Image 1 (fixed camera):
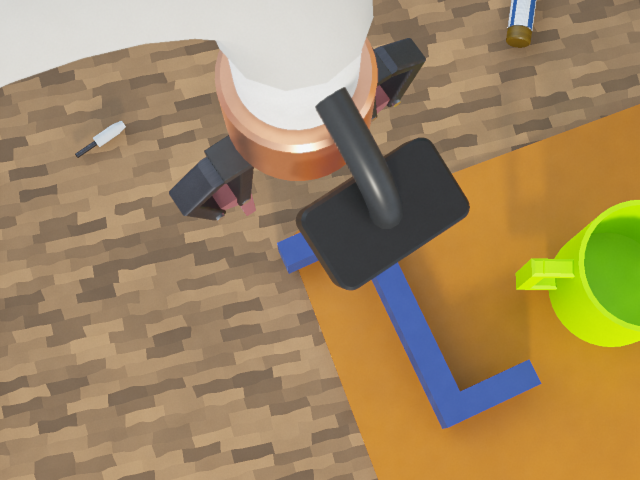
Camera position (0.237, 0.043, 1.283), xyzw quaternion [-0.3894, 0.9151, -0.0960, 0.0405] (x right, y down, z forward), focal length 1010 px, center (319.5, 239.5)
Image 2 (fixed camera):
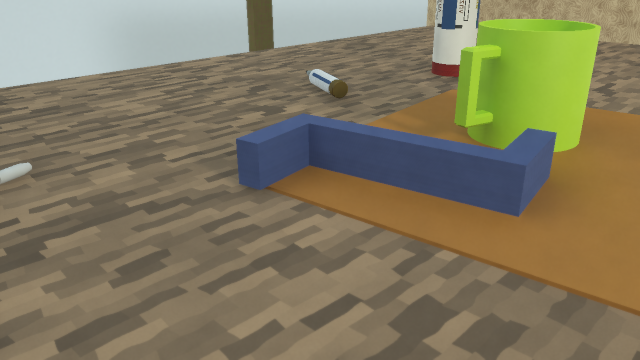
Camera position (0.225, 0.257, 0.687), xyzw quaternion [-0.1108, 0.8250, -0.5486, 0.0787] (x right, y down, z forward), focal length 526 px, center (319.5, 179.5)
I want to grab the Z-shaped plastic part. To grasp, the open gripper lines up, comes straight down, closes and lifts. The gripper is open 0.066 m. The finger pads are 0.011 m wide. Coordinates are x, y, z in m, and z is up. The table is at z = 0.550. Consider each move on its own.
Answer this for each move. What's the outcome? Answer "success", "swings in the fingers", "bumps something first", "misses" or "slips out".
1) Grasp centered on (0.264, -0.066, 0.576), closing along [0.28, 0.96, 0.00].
success
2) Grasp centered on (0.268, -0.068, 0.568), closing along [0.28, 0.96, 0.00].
success
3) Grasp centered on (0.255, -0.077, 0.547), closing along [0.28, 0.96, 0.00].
bumps something first
